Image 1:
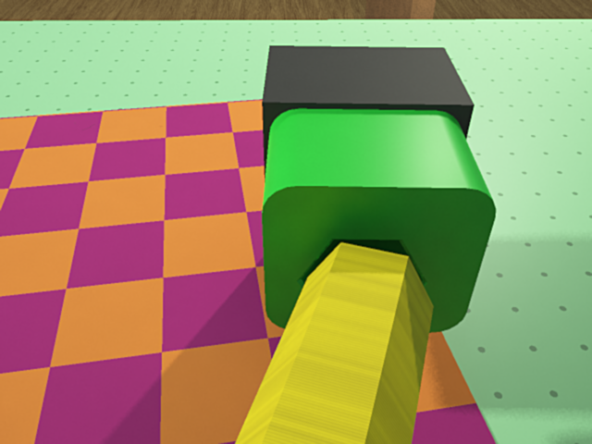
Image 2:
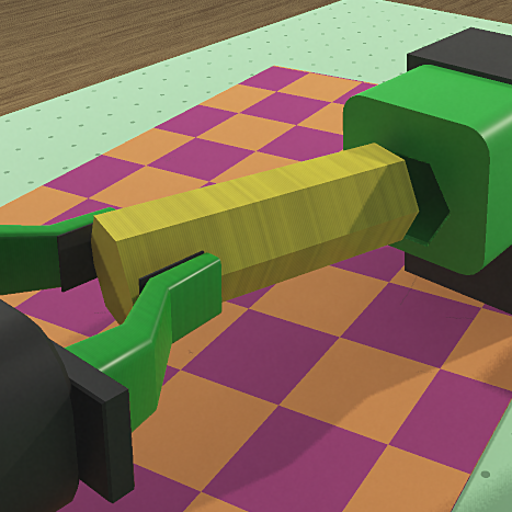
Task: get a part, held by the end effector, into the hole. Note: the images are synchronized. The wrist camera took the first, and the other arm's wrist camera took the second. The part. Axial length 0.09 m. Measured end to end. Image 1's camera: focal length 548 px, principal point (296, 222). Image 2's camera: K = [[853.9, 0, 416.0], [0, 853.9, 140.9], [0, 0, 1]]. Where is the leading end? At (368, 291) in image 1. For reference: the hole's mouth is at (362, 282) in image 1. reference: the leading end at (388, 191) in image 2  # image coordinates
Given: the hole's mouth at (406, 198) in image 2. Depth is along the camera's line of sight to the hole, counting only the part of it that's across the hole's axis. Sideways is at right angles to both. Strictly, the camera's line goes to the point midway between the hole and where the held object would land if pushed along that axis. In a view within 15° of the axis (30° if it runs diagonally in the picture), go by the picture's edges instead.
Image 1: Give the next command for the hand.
Swing the part's rear end 16 degrees right and 5 degrees farther from the camera, pivoting on its leading end. Move the part 1 mm left and 7 mm farther from the camera. Then slide it straight in.
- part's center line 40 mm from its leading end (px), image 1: (328, 425)
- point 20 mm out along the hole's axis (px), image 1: (368, 339)
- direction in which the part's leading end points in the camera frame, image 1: [0.30, -0.58, 0.76]
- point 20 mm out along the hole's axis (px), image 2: (368, 221)
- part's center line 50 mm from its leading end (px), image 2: (248, 233)
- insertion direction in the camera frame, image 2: [0.58, -0.32, 0.74]
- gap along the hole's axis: 10 mm
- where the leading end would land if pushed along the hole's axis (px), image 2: (407, 180)
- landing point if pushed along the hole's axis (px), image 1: (365, 264)
